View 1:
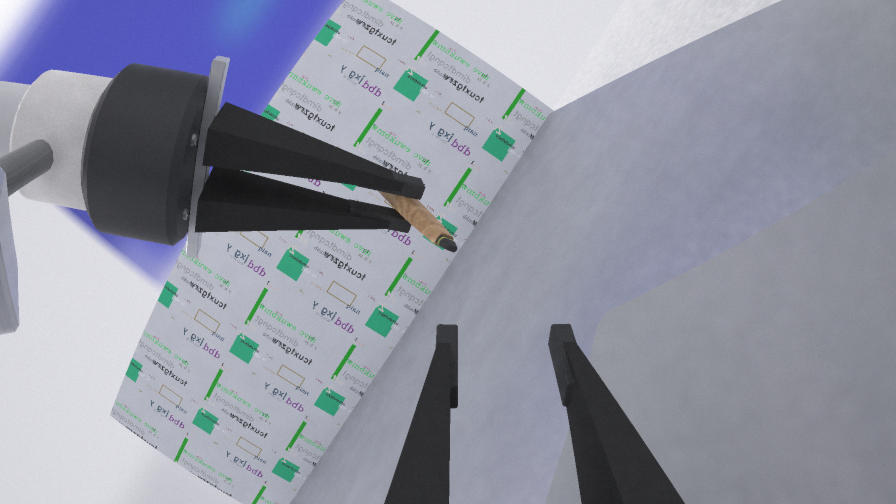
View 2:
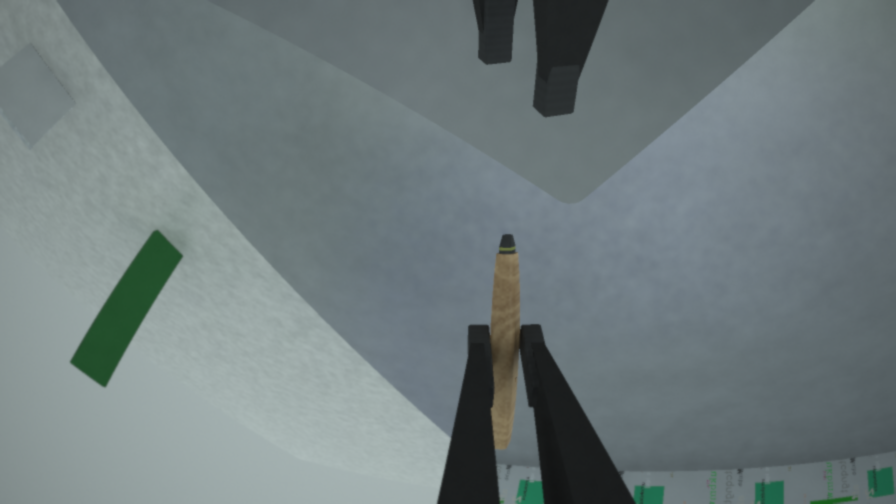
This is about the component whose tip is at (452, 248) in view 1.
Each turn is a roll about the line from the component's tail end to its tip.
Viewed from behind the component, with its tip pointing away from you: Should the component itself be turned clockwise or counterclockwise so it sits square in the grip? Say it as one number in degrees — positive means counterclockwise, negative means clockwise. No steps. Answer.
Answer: -18.5
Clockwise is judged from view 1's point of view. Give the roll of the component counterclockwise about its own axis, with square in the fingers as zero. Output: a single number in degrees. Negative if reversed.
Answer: -18.5
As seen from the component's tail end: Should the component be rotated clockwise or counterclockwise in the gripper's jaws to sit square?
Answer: clockwise
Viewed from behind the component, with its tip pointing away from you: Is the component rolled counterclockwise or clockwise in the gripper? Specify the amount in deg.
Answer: counterclockwise, 18.5°
